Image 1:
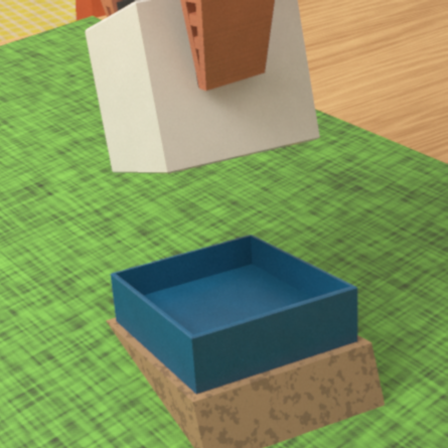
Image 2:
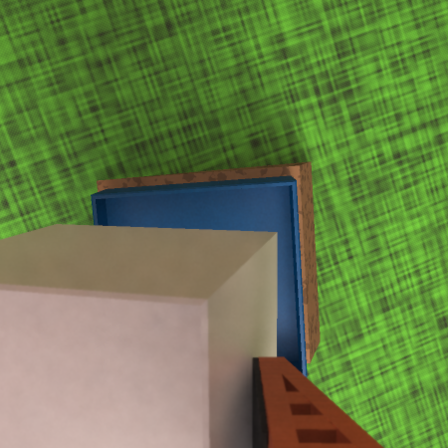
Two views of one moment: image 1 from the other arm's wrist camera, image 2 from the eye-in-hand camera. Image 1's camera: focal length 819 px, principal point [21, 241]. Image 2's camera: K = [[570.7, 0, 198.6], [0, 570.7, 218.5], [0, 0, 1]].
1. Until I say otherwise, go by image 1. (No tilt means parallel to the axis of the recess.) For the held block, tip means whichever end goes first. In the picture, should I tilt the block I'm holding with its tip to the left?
Yes

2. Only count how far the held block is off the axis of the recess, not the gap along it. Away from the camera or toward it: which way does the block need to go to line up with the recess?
toward

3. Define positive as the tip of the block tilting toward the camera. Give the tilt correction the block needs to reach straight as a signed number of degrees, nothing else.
-12

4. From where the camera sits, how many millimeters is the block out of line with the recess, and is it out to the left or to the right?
2.4 mm, to the left

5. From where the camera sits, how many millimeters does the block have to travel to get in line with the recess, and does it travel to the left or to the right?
2.4 mm, to the right
